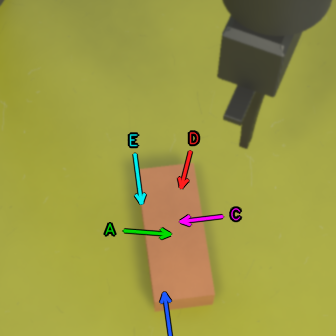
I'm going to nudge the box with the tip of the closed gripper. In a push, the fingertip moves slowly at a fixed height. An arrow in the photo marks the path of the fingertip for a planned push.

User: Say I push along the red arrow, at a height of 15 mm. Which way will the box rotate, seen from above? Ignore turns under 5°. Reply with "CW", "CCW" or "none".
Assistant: none
